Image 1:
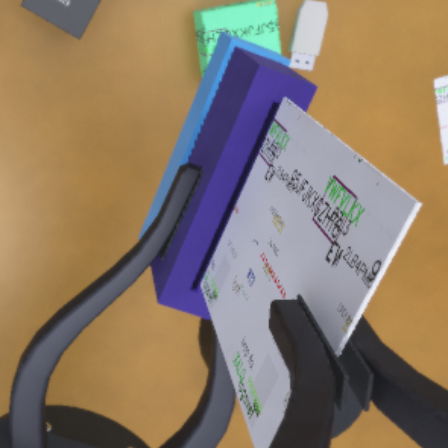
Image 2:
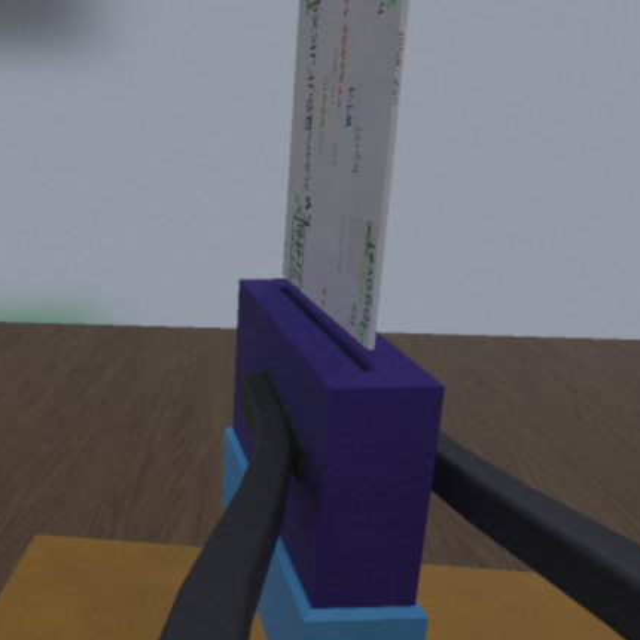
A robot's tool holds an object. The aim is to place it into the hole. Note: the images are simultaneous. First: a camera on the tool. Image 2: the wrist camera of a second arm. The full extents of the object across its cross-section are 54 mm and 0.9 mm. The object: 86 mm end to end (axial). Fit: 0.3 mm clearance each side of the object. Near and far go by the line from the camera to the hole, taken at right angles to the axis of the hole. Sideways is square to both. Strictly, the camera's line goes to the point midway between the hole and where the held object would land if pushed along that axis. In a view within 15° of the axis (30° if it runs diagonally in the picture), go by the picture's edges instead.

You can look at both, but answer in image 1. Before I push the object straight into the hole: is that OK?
Not yet. Shift the object 2.5 mm left and 0.9 mm to the far side. Then guide it straight in.

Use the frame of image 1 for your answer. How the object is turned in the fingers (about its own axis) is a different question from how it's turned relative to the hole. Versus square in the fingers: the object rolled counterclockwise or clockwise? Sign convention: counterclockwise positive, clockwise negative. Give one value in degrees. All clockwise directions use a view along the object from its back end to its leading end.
-21
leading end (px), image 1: (241, 195)
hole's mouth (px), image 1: (233, 201)
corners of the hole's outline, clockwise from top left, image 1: (272, 105), (278, 107), (197, 288), (192, 286)
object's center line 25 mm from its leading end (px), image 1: (261, 227)
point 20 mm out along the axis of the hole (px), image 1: (247, 227)
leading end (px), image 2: (319, 306)
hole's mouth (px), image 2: (318, 320)
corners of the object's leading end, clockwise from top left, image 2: (283, 277), (288, 277), (370, 348), (364, 348)
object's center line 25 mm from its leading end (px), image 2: (330, 165)
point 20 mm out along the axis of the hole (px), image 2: (326, 207)
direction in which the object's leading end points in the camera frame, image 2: [0.00, 0.95, 0.31]
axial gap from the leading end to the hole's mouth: 1.8 mm
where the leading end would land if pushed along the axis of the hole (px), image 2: (319, 316)
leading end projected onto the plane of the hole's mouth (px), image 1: (240, 193)

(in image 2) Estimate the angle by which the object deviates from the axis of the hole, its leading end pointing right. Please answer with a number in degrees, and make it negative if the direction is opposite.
0
